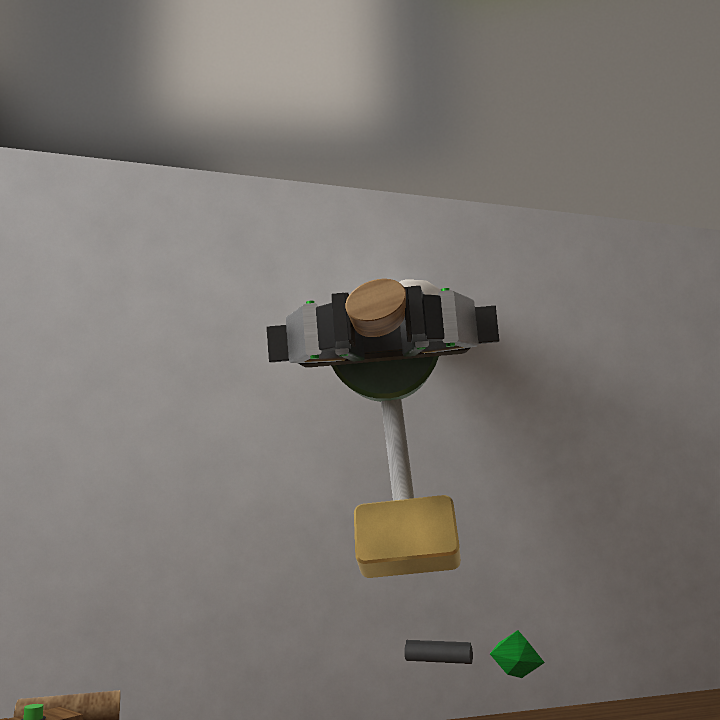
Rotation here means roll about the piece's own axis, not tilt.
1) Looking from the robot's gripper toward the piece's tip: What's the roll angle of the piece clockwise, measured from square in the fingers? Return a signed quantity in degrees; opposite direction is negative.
+14

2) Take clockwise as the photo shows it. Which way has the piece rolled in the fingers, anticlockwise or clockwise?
Anticlockwise
